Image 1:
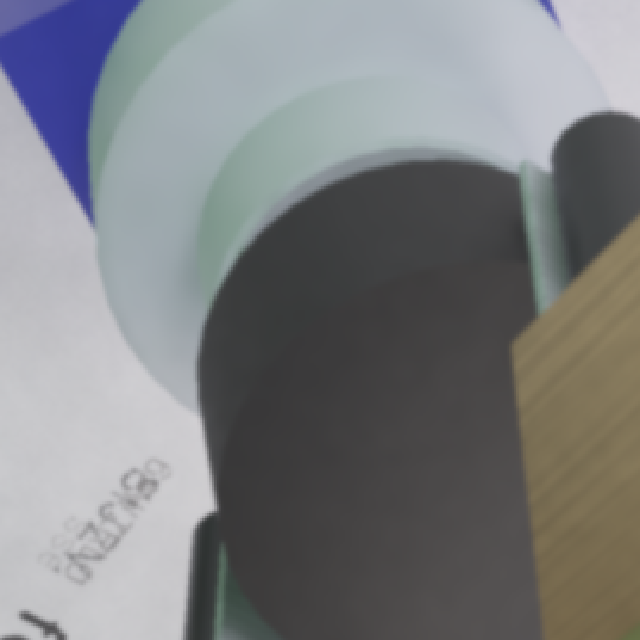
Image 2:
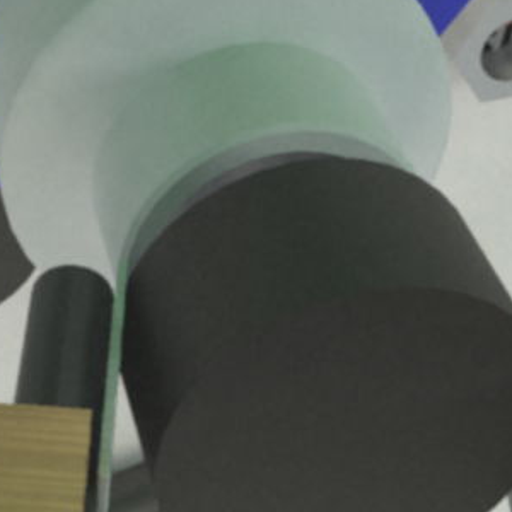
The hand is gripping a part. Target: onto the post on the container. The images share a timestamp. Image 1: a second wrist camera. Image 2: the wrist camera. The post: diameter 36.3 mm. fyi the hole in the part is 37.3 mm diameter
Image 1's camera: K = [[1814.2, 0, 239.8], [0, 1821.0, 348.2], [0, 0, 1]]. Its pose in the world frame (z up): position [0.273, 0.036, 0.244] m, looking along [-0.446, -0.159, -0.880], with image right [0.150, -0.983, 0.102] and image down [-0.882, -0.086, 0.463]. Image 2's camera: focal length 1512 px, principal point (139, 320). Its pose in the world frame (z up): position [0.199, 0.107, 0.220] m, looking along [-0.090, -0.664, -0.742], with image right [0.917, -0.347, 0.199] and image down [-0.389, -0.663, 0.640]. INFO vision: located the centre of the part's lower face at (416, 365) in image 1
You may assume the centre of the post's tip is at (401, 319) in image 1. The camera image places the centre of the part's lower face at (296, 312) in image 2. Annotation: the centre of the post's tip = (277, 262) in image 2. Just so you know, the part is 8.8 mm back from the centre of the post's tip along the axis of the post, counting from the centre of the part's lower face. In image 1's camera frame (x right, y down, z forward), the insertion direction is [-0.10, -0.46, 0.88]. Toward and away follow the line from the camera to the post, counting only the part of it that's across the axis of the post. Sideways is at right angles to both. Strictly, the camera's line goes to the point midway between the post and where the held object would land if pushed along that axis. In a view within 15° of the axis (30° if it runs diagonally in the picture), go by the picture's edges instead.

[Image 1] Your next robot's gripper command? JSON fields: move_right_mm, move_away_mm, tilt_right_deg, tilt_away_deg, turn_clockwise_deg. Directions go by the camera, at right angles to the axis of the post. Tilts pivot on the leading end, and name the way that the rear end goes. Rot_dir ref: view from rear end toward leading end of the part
{"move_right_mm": 0.3, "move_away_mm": -0.2, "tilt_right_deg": 0, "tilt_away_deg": 0, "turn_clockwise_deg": 0}
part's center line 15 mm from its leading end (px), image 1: (450, 450)
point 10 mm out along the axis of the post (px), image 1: (421, 368)
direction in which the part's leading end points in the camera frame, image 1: [-0.10, -0.46, 0.88]
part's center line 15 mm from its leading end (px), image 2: (337, 406)
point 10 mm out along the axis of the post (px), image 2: (302, 319)
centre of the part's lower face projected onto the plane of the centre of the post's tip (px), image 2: (274, 262)
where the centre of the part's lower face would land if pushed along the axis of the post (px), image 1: (399, 321)
